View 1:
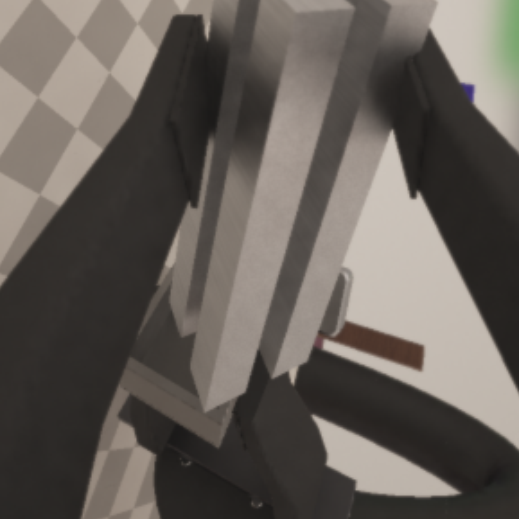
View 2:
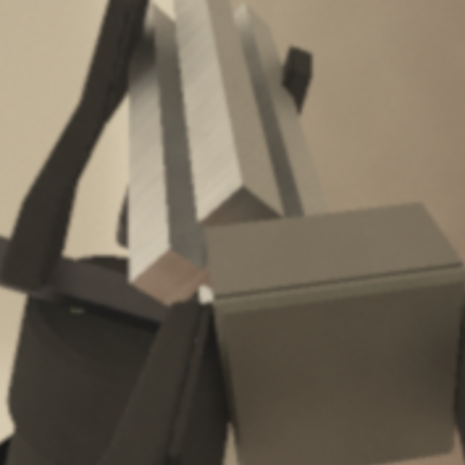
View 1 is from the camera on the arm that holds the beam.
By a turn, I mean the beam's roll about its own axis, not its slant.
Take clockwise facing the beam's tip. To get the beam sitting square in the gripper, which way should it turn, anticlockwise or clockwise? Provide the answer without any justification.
anticlockwise
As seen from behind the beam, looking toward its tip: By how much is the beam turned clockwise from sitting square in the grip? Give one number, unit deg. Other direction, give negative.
-28
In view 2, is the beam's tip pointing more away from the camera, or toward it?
toward
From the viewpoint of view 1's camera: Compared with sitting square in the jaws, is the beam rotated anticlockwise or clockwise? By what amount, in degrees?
anticlockwise, 28°
